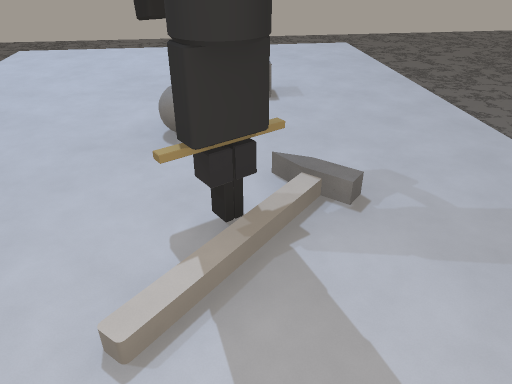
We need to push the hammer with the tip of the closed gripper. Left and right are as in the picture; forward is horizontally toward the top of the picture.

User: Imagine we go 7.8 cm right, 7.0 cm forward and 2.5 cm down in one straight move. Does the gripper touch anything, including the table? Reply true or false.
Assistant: true
